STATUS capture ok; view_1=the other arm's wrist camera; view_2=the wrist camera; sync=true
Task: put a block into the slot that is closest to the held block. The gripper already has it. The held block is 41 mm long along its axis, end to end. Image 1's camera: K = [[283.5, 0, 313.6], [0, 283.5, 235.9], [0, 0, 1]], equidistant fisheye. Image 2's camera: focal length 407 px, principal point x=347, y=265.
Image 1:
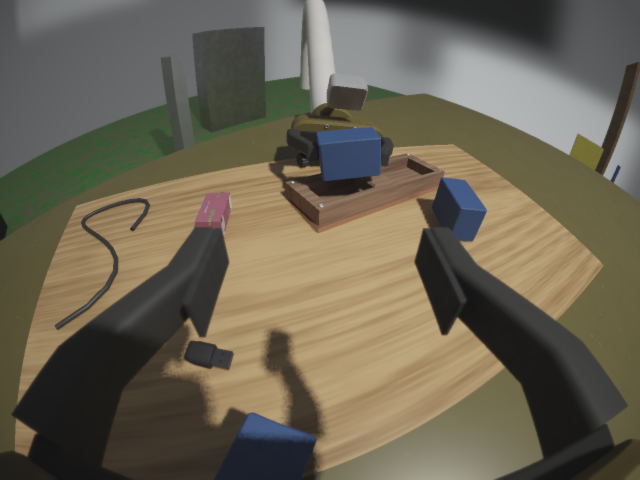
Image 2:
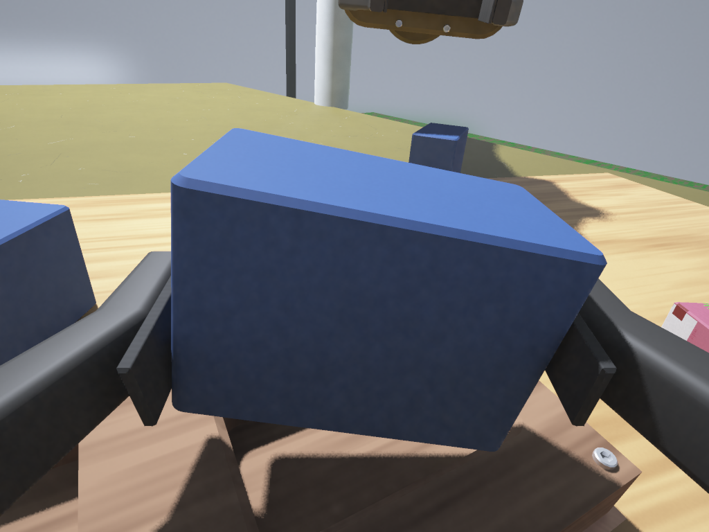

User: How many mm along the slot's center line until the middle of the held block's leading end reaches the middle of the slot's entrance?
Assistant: 15.4 mm
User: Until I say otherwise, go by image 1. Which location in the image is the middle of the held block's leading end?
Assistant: x=349, y=171
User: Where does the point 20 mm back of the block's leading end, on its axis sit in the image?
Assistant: x=348, y=153
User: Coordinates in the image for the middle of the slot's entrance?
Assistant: x=341, y=185
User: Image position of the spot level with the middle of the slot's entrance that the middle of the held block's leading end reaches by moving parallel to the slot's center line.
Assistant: x=348, y=184
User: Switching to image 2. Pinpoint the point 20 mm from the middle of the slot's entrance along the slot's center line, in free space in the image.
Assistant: x=382, y=346
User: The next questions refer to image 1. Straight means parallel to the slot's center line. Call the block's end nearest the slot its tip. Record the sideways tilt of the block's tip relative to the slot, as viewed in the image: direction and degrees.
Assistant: Right, 6°
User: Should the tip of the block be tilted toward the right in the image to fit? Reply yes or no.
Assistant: no
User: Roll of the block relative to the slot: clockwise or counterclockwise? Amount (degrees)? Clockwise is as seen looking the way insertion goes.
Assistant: 28° clockwise
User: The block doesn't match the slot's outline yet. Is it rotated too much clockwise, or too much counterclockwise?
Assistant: It's rotated too much clockwise.
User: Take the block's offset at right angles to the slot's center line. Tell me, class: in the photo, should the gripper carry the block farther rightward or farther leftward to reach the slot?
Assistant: It should carry it farther leftward.
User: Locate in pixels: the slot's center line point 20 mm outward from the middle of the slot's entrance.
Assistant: x=342, y=168
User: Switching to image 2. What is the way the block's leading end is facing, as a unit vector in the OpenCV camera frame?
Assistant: [-0.20, 0.86, 0.47]
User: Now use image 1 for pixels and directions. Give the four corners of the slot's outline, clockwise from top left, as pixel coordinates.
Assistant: x=307, y=185, x=354, y=173, x=375, y=185, x=326, y=200
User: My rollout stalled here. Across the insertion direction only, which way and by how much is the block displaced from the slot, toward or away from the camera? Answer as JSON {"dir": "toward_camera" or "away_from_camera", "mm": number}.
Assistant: {"dir": "away_from_camera", "mm": 4.1}
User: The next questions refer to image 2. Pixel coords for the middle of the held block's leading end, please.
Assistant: x=342, y=369
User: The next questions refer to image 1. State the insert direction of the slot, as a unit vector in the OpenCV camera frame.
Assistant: [0.00, 0.80, 0.61]
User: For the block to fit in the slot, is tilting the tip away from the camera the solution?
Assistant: No
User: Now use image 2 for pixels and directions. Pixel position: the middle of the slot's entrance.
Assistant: x=370, y=409
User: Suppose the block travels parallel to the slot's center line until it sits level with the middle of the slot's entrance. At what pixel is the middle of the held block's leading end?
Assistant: x=336, y=416
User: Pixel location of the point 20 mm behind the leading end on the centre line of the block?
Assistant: x=363, y=289
